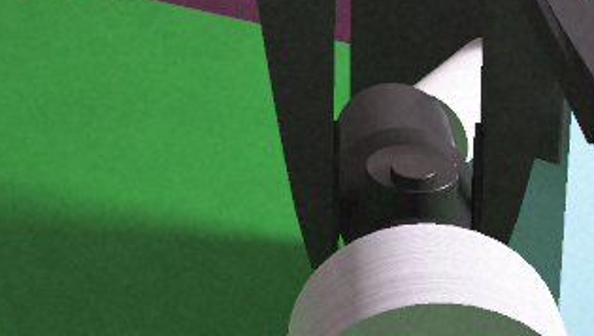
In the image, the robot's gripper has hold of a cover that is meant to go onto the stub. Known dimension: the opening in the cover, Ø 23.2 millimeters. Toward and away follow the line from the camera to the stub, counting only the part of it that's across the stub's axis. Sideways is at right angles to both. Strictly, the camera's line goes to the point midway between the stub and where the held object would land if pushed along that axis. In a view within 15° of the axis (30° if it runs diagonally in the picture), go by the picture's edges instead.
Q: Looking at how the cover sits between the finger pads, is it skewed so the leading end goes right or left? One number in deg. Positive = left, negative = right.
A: 0

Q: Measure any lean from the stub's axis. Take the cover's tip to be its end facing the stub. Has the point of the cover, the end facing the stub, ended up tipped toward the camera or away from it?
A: Away from it

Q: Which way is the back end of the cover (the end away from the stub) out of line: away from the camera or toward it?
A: Toward it

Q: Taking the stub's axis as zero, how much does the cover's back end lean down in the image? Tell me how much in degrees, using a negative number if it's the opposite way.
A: 25

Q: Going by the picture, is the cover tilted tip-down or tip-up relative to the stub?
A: tip-up

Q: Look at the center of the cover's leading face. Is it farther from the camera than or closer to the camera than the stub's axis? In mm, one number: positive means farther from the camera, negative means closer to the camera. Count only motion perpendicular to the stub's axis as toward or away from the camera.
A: -6

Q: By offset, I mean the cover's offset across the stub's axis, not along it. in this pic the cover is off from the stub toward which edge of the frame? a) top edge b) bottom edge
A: a
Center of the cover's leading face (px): (391, 136)
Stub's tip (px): (426, 135)
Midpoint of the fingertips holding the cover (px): (403, 269)
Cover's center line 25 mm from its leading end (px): (401, 195)
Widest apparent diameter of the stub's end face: 95 px
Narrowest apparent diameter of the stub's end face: 72 px
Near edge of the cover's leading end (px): (427, 93)
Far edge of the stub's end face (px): (399, 158)
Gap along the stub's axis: 18 mm
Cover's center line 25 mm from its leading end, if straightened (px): (333, 184)
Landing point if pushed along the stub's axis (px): (427, 106)
